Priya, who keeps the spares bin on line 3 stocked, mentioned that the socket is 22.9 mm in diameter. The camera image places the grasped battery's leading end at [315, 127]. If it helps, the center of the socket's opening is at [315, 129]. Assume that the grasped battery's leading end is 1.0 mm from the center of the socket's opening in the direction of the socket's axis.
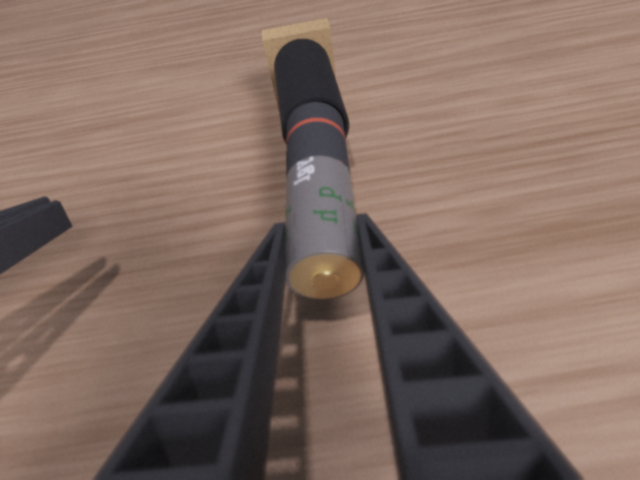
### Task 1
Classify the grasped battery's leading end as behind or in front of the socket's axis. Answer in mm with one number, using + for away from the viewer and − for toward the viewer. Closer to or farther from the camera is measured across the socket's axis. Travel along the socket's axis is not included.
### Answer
-1.5
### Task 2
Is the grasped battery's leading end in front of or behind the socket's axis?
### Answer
In front
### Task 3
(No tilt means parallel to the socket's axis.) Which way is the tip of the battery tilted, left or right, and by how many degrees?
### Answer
Right, 4.9 degrees
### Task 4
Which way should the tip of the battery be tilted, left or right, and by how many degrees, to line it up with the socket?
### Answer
Left, 4.9 degrees
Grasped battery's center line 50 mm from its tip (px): [321, 223]
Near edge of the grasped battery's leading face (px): [309, 102]
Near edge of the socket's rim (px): [309, 101]
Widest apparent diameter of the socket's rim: 61 px
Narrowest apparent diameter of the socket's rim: 53 px
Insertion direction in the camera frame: [-0.13, -0.71, 0.69]
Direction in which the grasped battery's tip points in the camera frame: [-0.04, -0.74, 0.67]
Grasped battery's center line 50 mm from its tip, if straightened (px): [335, 219]
